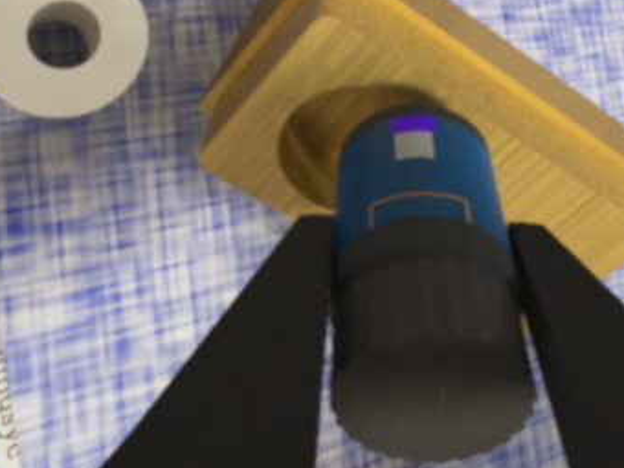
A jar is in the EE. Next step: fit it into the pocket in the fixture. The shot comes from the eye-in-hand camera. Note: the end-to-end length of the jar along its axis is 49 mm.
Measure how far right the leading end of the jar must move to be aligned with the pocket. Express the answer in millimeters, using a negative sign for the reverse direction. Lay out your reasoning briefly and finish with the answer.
Leading end at [413, 159], pocket at [359, 153]
Gap along the axis ≈ 6.2 mm
Pushed straight in, it lands at [412, 138]
Its miss has a component of 53.5 px right
Scale that way ≈ 4.85 px/mm
Offset = 53.5 / 4.85 = 11.0 mm
So: -11.0
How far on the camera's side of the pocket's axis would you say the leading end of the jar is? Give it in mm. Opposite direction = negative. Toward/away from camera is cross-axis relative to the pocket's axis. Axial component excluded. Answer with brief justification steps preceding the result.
Leading end at [413, 159], pocket at [359, 153]
Gap along the axis ≈ 6.2 mm
Pushed straight in, it lands at [412, 138]
Its miss has a component of 14.0 px closer to the camera
Scale that way ≈ 3.82 px/mm
Offset = 14.0 / 3.82 = 3.7 mm
So: 3.7
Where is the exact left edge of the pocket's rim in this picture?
[277, 154]
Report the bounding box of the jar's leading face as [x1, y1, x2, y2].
[348, 106, 478, 207]
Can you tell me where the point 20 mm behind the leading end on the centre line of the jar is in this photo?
[419, 236]
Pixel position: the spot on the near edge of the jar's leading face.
[413, 106]
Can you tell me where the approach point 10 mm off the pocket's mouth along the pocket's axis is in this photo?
[358, 187]
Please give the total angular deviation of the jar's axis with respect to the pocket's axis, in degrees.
0
